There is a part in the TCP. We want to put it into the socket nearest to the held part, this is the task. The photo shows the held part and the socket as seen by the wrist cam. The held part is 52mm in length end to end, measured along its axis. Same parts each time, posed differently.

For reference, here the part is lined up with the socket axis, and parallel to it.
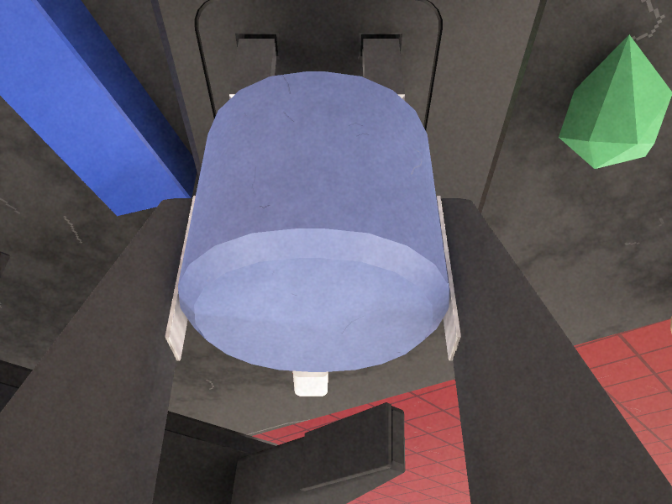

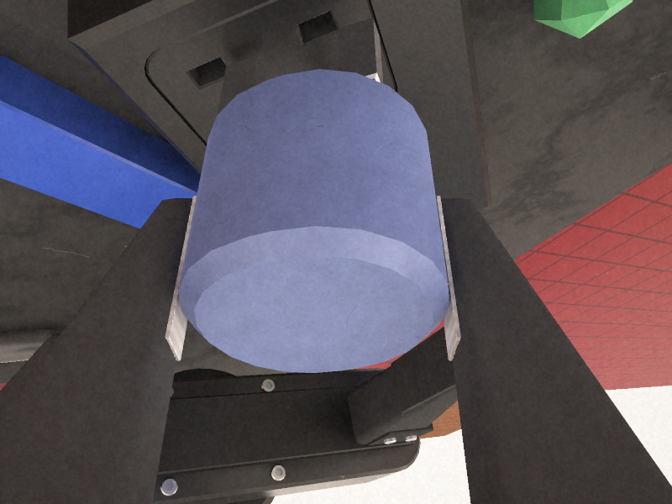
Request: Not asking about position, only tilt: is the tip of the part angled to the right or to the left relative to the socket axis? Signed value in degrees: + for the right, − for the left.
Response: +11
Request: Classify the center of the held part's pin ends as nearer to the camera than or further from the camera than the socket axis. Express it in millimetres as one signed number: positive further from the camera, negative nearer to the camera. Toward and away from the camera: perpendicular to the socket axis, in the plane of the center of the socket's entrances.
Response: -2
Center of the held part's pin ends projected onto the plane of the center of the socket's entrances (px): (314, 68)

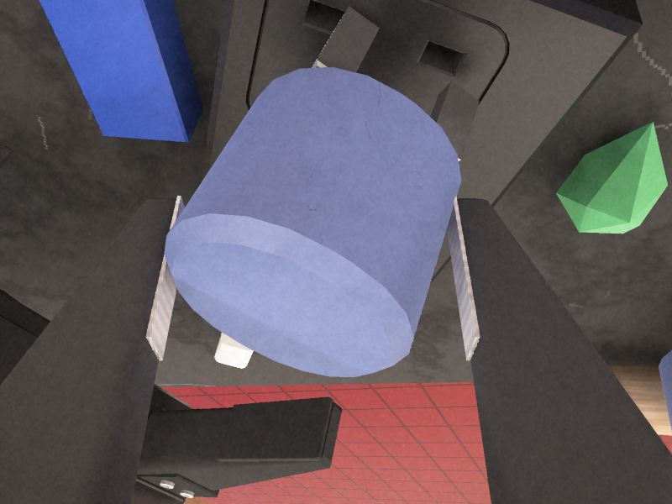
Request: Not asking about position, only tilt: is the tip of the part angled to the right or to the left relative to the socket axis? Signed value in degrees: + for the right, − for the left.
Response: +11
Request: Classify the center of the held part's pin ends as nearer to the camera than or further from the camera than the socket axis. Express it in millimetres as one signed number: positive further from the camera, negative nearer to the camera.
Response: +1
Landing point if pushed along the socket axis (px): (384, 88)

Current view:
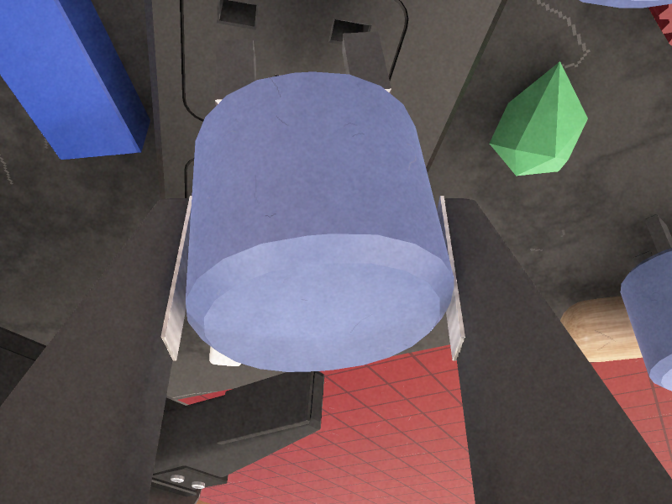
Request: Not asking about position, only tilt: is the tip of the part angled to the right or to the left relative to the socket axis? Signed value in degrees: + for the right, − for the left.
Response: -6
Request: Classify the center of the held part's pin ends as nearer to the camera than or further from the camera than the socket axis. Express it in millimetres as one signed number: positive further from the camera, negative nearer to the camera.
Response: -3
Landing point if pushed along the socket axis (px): (303, 53)

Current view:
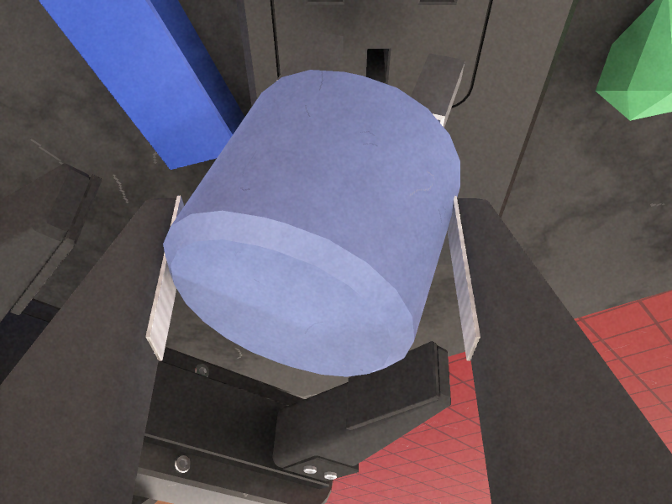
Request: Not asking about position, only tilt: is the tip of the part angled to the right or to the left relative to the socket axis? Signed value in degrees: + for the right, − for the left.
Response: +19
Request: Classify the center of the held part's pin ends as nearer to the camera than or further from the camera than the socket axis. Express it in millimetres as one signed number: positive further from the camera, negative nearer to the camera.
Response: +2
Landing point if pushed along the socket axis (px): (378, 46)

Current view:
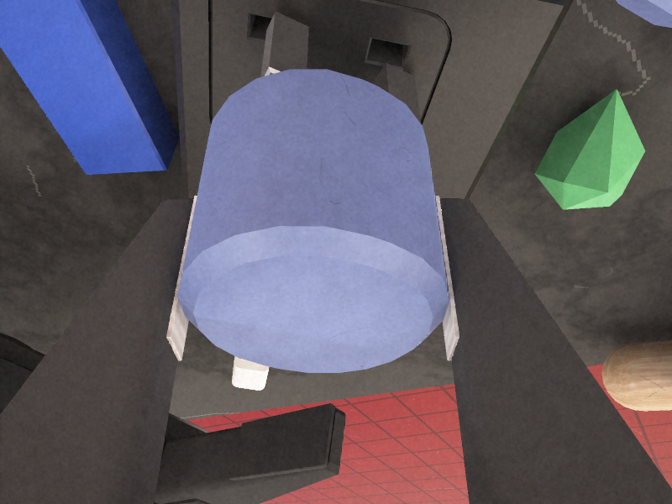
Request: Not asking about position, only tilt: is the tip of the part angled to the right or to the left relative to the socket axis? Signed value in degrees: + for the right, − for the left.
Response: -4
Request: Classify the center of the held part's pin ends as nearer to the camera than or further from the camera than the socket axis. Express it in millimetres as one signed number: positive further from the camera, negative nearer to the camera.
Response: 0
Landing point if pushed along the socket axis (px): (320, 86)

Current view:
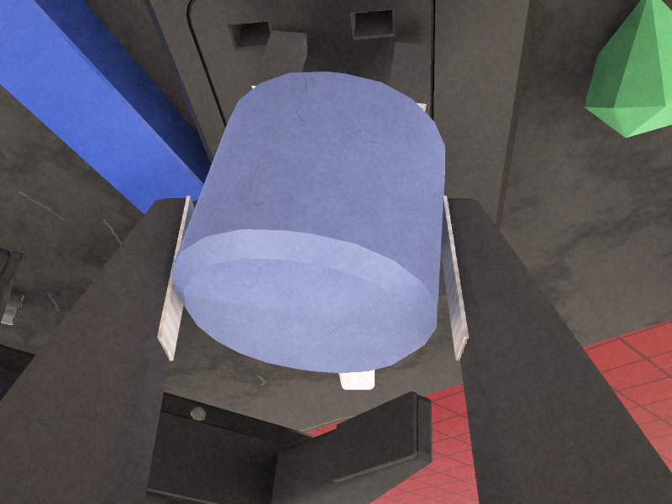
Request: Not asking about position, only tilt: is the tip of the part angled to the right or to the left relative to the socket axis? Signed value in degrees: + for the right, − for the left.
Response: +6
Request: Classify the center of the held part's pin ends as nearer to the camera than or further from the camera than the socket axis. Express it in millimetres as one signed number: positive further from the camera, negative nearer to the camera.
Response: +2
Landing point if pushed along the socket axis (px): (349, 84)

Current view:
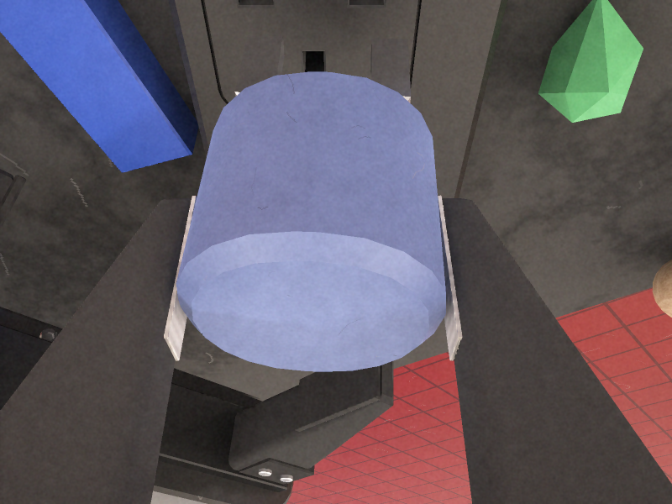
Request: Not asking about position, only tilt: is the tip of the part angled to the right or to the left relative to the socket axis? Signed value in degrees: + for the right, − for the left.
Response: +2
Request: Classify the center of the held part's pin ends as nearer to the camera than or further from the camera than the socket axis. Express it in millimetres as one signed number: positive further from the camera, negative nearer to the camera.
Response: +1
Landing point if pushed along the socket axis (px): (328, 42)
